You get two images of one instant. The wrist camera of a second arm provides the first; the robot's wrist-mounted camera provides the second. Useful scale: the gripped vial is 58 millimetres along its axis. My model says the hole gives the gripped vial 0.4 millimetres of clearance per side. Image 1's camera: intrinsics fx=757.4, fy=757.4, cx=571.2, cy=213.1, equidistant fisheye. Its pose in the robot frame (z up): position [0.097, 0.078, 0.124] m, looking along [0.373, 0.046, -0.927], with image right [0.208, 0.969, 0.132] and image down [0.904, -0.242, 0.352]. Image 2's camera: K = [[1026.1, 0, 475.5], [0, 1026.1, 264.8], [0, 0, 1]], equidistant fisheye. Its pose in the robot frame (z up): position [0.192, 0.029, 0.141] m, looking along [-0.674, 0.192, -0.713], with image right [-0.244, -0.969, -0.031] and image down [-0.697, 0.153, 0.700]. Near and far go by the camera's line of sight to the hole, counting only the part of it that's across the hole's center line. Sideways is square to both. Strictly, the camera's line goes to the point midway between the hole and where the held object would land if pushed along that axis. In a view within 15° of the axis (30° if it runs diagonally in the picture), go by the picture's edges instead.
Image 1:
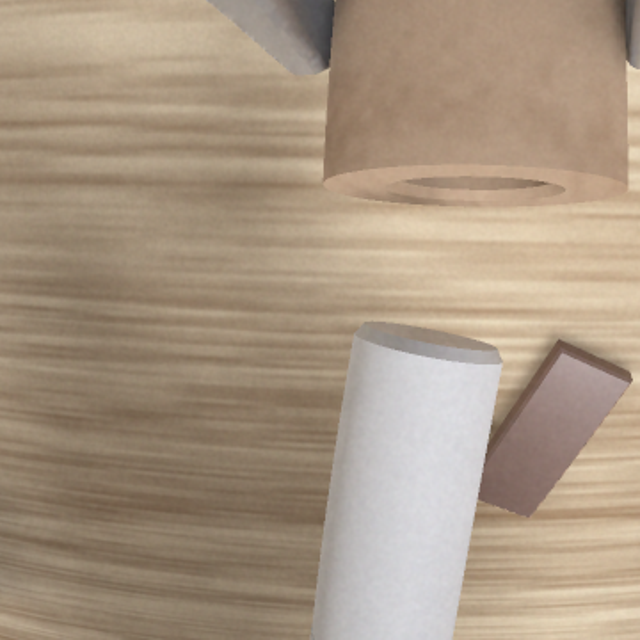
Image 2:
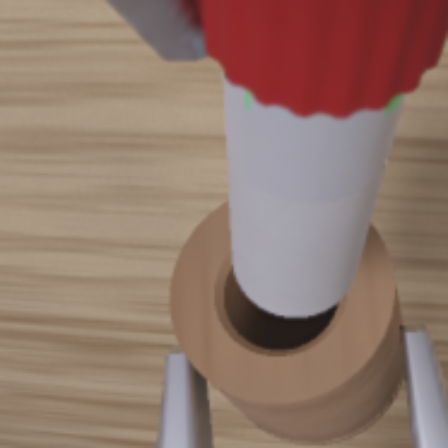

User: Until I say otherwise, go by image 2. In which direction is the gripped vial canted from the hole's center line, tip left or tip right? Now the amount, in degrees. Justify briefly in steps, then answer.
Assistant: Tip at [295, 260]
30 mm back along its center line: [310, 118]
If it were straight, that would be at [235, 126]
The difference has a component of 71.3 px right
At about 13.41 px/mm, that's 71.3 / 13.41 = 5.3 mm
Its rear end leans asin(5.3 / 30) = 10° that way, so its tip points left
Answer: 10 deg left

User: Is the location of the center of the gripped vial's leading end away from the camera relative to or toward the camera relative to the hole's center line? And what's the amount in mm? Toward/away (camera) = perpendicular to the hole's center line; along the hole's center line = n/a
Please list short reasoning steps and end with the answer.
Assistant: Image 2: tip at [295, 260], hole at [280, 290]
Image 1: tip at [430, 335], hole at [475, 190]
Let g be the gap along the axis, d the offset away from image 2's camera, and s the offset to the right in image 2
s ≈ 2.9 mm
In image 2 it looks 1.9 mm out along the axis: 0.35 g + 0.94 d - 0.03 s = 1.9
In image 1 it looks 12.2 mm out along the axis: 0.99 g + 0.12 d + 0.07 s = 12.2
Solving: g = 12.4 mm, d = -2.5 mm
Answer: 2.5 mm toward
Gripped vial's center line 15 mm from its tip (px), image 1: [401, 503]
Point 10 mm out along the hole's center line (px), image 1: [474, 307]
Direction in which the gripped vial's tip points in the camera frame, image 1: [0.19, -0.98, 0.09]
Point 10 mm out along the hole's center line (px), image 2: [264, 261]
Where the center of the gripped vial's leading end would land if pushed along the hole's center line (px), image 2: [311, 296]
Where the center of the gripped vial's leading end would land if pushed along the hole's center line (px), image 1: [432, 188]

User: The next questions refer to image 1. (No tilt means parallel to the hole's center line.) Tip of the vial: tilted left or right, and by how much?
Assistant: Right by 11°

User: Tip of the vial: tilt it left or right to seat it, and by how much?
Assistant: Left by 11°
